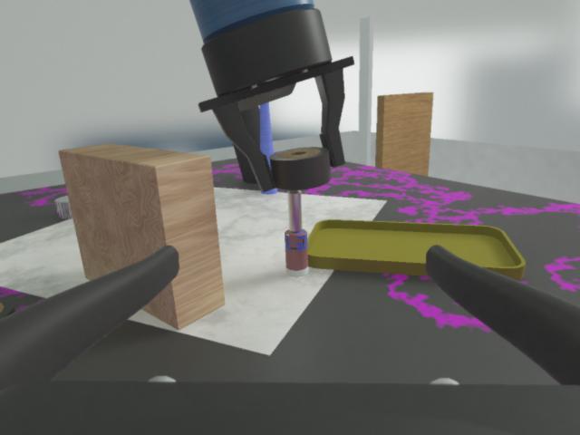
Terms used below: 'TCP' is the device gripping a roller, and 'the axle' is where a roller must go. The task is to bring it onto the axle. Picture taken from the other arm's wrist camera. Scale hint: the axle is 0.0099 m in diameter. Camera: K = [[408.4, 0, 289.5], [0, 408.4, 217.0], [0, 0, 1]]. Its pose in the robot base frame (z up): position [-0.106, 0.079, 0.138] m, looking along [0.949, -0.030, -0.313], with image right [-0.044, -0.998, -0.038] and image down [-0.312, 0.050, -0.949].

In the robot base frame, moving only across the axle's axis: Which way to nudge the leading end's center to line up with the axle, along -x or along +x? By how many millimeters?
Unclear from this view: probably between 1.0 mm -x and 11.0 mm +x. I'd look again from closer, or from another side.

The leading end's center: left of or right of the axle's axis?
right

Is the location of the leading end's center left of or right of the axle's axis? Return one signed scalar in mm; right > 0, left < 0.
5.8

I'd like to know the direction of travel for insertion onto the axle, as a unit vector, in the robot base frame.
[0.00, 0.00, -1.00]

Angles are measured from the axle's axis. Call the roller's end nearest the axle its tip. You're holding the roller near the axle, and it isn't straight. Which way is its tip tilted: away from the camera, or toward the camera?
away

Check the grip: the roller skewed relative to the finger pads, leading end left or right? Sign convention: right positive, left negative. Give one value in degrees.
-8.7

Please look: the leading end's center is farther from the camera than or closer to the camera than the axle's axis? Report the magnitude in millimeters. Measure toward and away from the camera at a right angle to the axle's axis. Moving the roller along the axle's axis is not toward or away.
Hard to tell from this view: probably between 14.0 mm closer and 2.0 mm closer. I'd look again from closer, or from another side.

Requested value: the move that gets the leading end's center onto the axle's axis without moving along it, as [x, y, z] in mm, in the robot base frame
[3.7, 5.6, 0.0]

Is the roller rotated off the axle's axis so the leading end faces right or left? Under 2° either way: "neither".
right

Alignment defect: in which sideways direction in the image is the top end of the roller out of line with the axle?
Left

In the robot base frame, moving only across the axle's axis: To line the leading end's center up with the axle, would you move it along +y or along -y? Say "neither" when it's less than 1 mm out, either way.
+y
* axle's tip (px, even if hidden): (294, 189)
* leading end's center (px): (302, 182)
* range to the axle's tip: 29.4 cm
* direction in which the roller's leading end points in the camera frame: [0.12, 0.93, 0.34]
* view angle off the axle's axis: 75.6°

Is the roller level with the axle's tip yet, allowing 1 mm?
no
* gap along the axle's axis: 6.0 mm
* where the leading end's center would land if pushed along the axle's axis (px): (302, 190)
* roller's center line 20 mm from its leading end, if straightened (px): (301, 153)
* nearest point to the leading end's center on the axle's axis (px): (293, 181)
